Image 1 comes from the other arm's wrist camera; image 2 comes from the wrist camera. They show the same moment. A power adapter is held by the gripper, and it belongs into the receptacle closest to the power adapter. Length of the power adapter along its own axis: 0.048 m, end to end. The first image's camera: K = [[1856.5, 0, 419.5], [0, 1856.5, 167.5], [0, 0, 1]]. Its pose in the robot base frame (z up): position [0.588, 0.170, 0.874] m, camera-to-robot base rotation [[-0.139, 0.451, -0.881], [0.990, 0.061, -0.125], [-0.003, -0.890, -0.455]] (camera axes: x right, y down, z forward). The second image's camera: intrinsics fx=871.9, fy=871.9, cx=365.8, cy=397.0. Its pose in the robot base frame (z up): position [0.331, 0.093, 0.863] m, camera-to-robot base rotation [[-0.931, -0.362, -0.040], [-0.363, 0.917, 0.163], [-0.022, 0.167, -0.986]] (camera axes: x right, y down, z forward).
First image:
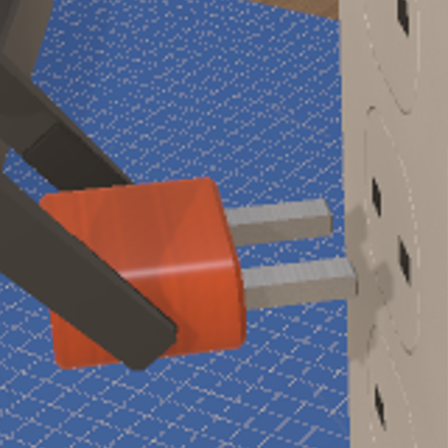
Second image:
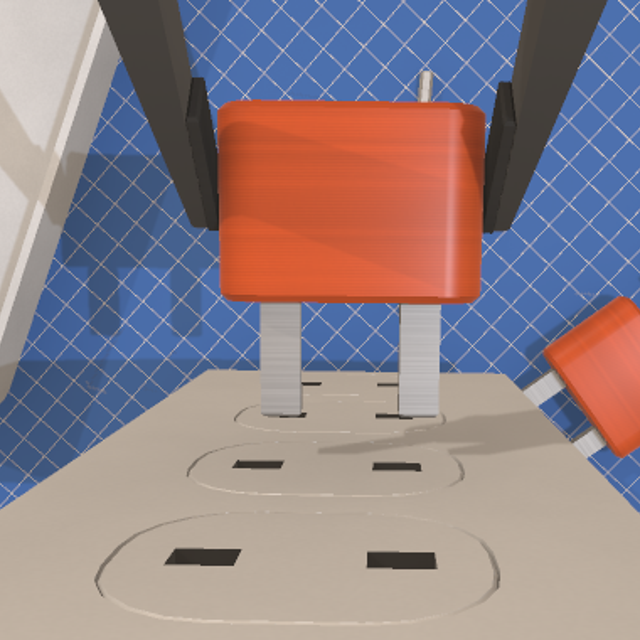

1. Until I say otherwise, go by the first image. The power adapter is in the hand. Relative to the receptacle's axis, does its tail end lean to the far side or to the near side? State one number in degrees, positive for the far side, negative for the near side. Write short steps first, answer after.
If it were straight, the power adapter would be seen about 81° from end-on
It's seen about 81° from end-on
Its tail end leans 81 - 81 = 0°
=> 0

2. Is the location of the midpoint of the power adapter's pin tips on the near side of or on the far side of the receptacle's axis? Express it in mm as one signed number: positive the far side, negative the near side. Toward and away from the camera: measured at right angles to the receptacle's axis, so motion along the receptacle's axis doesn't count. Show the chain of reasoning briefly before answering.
The first image: tip at x=341, y=245, receptacle at x=390, y=228
The second image: tip at x=349, y=415, receptacle at x=327, y=465
Let g be the gap along the axis, d the offset away from the first image's camera, and s the offset downward in the first image
s ≈ 2.0 mm
In the first image it looks 8.2 mm out along the axis: 0.98 g + 0.18 d = 8.2
In the second image it looks 3.6 mm across the axis (right is positive): 0.9 d - 0.44 s = 3.6
Solving: g = 7.5 mm, d = 5.0 mm
=> 5.0

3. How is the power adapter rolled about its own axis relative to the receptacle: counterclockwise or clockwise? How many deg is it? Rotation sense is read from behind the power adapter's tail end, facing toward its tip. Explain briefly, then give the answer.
Across its tip, its midline runs from x=341, y=234 to x=342, y=256
Matched to the receptacle, that would run from x=341, y=235 to x=342, y=256
So it's rolled about 2° counterclockwise
=> Counterclockwise, 2°

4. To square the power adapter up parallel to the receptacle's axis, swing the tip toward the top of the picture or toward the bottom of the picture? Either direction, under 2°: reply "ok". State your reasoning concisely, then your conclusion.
Tip at x=341, y=245
30 mm back along its center line: x=158, y=266
If it were straight, that would be at x=158, y=266
The difference has a component of 0.0 px toward the top of the picture
At about 6.21 px/mm, that's 0.0 / 6.21 = 0.0 mm
Its tail end leans asin(0.0 / 30) = 0° that way
=> ok

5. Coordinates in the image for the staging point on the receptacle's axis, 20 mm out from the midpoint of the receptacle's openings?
x=268, y=242

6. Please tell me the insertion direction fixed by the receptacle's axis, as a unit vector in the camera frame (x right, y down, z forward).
[0.98, -0.10, 0.19]

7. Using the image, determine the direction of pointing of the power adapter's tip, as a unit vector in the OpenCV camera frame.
[0.98, -0.10, 0.19]

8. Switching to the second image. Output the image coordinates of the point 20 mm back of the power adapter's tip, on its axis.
x=350, y=290

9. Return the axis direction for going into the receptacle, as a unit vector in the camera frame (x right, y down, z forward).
[-0.01, 0.99, 0.17]

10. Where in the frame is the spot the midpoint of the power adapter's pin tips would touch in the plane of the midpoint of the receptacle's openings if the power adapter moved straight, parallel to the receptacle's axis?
x=349, y=459

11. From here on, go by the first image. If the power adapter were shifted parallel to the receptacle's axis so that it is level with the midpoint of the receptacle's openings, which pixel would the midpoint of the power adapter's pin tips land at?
x=386, y=240

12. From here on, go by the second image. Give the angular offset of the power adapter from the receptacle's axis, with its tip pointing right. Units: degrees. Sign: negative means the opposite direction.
0
